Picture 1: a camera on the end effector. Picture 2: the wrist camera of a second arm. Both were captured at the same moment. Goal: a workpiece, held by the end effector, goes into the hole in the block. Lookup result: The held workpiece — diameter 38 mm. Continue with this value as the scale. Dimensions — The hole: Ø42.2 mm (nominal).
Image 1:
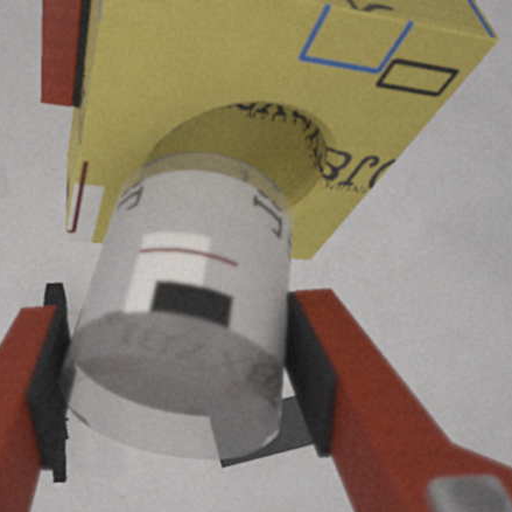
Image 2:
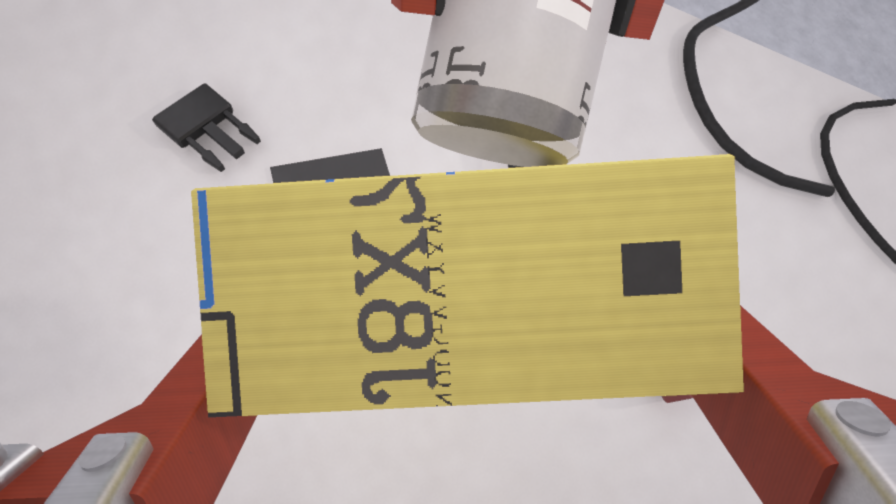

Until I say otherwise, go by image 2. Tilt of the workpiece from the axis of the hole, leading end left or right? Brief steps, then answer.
Leading end at (492, 148)
30 mm back along its center line: (521, 15)
If it were straight, that would be at (484, 13)
The difference has a component of 37.1 px right
At about 4.54 px/mm, that's 37.1 / 4.54 = 8.2 mm
Its tail end leans asin(8.2 / 30) = 16° that way, so its leading end points left
So: left
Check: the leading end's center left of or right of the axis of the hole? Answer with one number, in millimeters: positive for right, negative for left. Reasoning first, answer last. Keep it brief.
Leading end at (492, 148), hole at (453, 198)
Gap along the axis ≈ 10.7 mm
Pushed straight in, it lands at (494, 196)
Its miss has a component of 41.5 px right
Scale that way ≈ 4.44 px/mm
Offset = 41.5 / 4.44 = 9.3 mm
So: 9.3
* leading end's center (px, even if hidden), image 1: (203, 215)
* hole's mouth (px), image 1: (236, 182)
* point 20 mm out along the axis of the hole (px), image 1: (250, 252)
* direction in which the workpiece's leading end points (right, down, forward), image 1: [0.20, -0.81, 0.56]
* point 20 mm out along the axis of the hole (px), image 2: (448, 109)
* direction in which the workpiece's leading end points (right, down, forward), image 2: [-0.21, 0.98, 0.05]
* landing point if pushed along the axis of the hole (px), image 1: (198, 178)
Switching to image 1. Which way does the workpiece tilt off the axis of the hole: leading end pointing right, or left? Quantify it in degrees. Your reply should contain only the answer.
14° right
